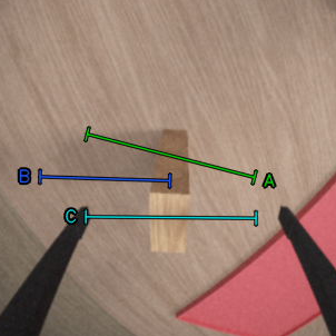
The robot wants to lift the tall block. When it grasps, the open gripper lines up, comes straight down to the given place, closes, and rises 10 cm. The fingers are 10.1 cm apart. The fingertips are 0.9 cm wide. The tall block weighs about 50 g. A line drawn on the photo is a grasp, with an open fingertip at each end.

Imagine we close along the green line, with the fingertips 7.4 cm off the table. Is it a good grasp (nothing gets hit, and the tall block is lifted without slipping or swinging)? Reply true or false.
false
